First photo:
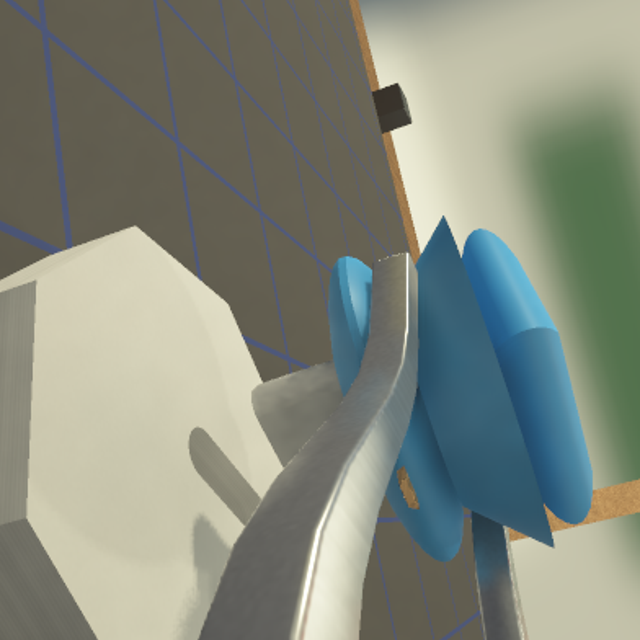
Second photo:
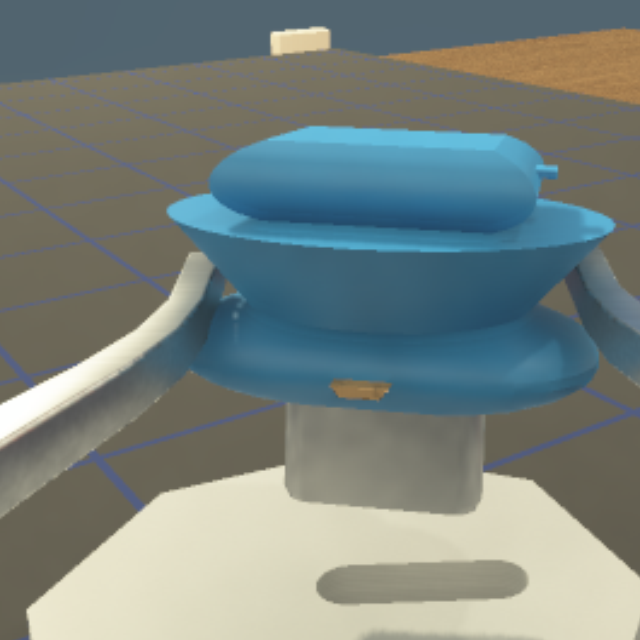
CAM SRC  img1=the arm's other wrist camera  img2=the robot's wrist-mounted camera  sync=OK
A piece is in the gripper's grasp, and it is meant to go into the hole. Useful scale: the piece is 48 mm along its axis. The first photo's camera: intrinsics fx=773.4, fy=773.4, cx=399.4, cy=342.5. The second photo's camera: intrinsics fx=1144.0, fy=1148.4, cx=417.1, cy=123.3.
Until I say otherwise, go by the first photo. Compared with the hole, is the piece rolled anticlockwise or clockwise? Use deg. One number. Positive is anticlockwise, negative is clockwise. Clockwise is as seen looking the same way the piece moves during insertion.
-9.5
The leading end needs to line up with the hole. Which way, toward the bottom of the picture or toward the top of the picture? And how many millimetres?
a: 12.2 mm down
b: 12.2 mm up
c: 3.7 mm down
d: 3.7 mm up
c
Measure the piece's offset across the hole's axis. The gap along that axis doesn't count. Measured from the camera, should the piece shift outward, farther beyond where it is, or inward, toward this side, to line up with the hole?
Outward
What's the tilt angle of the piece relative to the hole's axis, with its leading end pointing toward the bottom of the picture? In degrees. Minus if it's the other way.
2.9
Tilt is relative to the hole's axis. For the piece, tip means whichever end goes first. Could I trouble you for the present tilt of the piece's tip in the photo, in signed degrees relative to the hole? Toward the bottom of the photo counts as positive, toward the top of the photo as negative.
+2.9°
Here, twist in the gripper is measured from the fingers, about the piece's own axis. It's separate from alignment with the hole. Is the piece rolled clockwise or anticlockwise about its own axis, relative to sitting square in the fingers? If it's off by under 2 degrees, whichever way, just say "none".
clockwise
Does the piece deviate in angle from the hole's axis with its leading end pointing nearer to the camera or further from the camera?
nearer
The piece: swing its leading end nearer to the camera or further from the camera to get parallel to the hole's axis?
further
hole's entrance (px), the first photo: [231, 486]
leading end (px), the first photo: [281, 450]
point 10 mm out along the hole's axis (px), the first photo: [282, 472]
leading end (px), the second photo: [382, 498]
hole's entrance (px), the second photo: [422, 581]
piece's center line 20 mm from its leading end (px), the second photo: [387, 350]
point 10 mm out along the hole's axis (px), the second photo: [420, 513]
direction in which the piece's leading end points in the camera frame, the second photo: [-0.03, 1.00, 0.07]
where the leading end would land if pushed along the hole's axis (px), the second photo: [384, 581]
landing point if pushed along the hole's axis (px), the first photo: [217, 468]
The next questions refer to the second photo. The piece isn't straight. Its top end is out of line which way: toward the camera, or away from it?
away
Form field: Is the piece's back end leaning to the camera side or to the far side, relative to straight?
The back end leans 7.1° to the far side.
